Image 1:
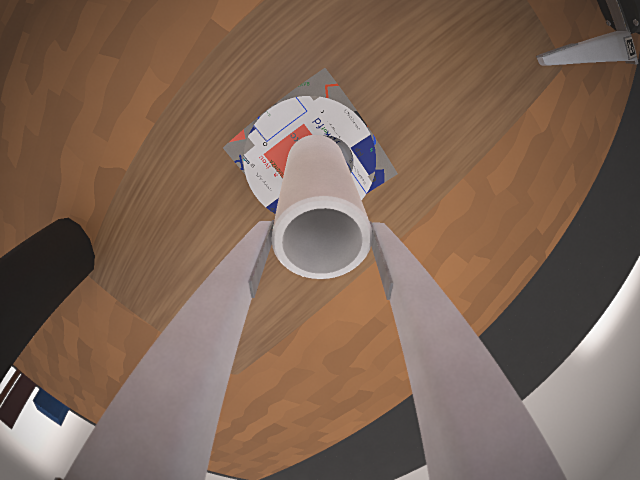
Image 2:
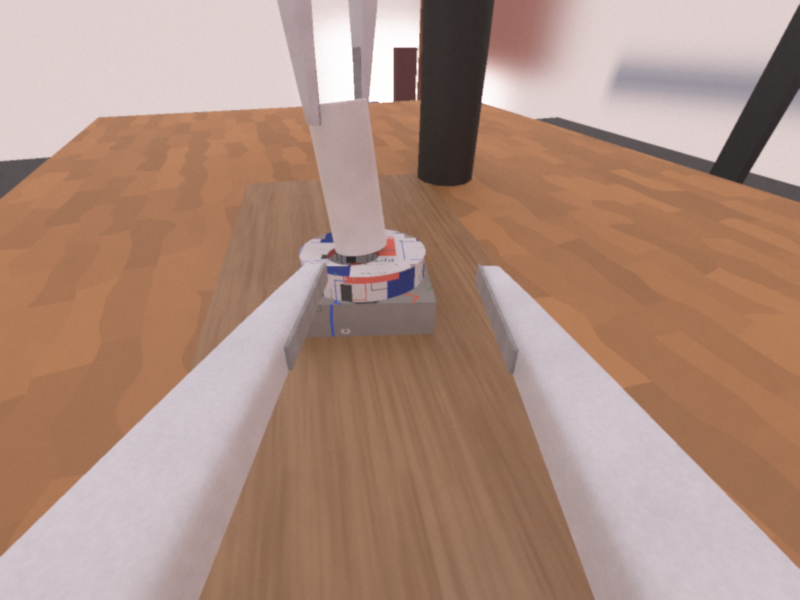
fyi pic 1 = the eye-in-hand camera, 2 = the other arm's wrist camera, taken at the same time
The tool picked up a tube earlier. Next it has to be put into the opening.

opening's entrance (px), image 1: [326, 162]
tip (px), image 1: [315, 161]
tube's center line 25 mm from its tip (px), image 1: [316, 175]
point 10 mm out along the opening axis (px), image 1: [326, 165]
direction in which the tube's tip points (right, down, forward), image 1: [-0.04, -0.59, 0.81]
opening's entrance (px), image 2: [353, 254]
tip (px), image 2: [361, 245]
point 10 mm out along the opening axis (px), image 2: [352, 241]
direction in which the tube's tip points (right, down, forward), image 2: [0.11, 0.87, 0.48]
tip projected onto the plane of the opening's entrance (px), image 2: [361, 251]
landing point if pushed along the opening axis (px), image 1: [315, 160]
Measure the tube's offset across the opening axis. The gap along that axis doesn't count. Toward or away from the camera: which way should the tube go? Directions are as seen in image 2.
Toward the camera
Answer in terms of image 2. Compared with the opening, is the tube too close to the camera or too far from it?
Too far
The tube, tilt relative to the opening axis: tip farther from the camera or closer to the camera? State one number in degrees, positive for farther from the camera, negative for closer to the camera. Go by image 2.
-2
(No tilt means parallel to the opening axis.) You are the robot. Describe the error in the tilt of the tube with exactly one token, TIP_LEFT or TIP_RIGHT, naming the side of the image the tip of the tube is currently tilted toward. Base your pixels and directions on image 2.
TIP_RIGHT
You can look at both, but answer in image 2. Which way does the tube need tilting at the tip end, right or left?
Left
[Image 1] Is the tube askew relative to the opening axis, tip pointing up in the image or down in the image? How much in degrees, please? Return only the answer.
6° up
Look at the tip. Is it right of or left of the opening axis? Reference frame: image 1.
left
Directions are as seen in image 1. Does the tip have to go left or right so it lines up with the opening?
right
